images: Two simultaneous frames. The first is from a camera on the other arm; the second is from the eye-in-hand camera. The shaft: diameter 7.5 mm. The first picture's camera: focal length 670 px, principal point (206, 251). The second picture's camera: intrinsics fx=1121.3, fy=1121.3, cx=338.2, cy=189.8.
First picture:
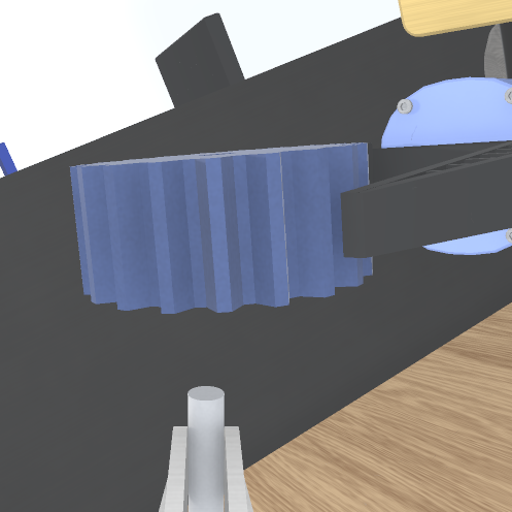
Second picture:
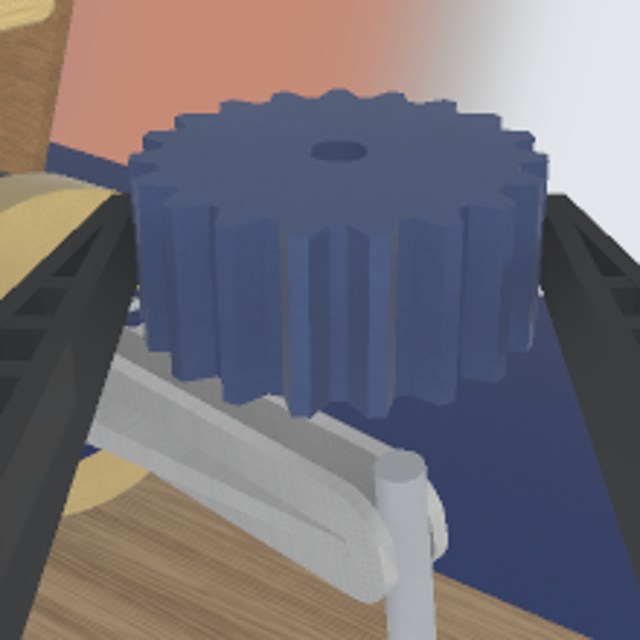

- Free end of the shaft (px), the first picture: (206, 393)
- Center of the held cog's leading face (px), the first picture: (226, 276)
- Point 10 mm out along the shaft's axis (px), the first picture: (206, 346)
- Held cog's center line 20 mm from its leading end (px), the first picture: (218, 170)
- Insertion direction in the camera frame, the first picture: [0.00, 0.98, 0.19]
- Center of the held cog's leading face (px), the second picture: (338, 308)
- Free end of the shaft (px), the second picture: (399, 466)
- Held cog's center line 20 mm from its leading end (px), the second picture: (338, 171)
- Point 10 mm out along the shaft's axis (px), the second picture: (395, 408)
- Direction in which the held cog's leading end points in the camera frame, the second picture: [0.00, 0.92, 0.38]
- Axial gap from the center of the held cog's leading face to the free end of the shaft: 25.8 mm
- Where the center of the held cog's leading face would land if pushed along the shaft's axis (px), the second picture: (353, 461)
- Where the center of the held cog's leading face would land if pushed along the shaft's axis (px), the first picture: (226, 404)
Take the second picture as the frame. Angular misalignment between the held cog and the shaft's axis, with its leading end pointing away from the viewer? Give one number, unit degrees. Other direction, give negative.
-1
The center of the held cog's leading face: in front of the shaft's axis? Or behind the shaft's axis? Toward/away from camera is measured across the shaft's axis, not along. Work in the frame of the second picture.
Behind
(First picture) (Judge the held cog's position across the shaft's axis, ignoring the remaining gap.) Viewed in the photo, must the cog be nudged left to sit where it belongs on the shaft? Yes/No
Yes
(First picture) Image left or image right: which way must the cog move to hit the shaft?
Image left
